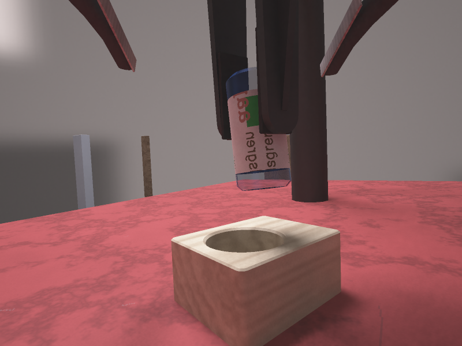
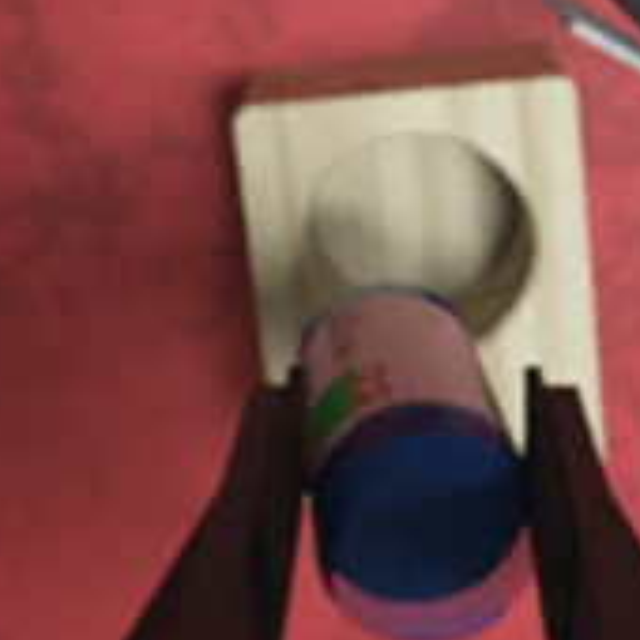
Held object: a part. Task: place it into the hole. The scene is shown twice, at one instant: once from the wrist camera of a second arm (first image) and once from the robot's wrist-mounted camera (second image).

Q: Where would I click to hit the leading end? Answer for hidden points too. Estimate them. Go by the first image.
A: (264,188)
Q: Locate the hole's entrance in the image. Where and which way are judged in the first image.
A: (244,237)
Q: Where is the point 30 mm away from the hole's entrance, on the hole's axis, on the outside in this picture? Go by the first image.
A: (241,165)
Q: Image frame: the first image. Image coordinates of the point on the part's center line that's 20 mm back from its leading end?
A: (259,140)
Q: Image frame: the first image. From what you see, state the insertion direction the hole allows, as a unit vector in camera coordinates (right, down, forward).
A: [0.04, 1.00, 0.06]
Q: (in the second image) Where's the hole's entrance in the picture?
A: (418,250)
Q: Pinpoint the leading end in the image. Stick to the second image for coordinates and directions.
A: (383,361)
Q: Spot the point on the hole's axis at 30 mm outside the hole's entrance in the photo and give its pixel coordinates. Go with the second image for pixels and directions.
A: (418,329)
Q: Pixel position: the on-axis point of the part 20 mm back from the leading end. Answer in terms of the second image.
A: (401,429)
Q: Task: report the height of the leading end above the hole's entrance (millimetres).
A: 20
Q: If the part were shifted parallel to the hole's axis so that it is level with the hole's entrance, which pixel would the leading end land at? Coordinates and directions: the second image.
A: (386,305)
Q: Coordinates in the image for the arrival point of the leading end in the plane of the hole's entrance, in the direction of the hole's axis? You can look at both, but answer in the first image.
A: (266,236)
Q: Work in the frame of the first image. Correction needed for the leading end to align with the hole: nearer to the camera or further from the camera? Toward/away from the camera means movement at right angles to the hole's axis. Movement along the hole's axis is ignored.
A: Nearer
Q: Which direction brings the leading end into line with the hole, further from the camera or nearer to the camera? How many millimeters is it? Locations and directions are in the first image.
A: 2 mm nearer
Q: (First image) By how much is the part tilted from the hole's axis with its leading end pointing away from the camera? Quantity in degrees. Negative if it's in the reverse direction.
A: -6
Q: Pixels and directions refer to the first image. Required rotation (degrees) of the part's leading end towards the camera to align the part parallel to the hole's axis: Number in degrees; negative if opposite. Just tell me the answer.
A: -6
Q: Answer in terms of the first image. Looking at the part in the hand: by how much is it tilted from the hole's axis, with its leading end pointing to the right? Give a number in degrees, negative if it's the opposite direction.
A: +4
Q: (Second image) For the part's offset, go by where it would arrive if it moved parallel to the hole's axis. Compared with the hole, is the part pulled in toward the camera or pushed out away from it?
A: Pushed out
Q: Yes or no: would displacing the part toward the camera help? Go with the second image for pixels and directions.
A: Yes
